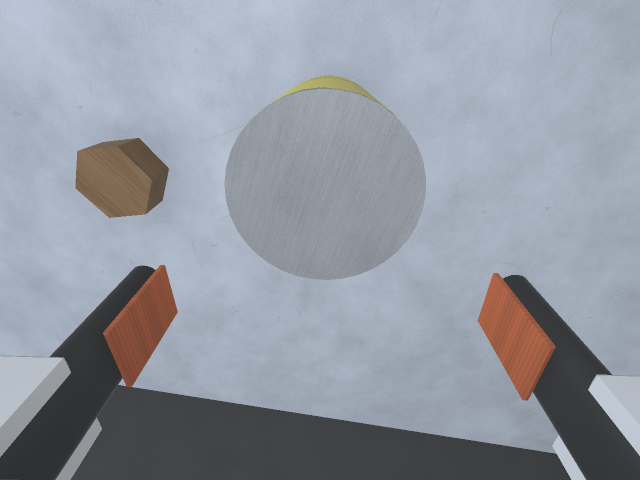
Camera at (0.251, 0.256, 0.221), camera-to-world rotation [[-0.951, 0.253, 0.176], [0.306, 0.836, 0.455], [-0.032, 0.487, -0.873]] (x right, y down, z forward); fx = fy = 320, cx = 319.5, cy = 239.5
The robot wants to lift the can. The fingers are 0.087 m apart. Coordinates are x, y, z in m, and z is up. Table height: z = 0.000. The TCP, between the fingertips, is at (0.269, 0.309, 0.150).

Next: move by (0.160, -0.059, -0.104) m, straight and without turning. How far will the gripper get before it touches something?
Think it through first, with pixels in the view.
Path of the gripper's tip: (326, 293) to (27, 161)
Height above the table: 0.150 m to 0.046 m
After 0.078 m, a finger hits the can at (268, 201).
Answer: About 0.078 m

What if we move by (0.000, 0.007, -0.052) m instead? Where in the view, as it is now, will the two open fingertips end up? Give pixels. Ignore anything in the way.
(232, 226) and (434, 230)

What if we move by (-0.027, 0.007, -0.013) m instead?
(276, 262) and (560, 269)

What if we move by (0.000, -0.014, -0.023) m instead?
(181, 211) and (451, 217)
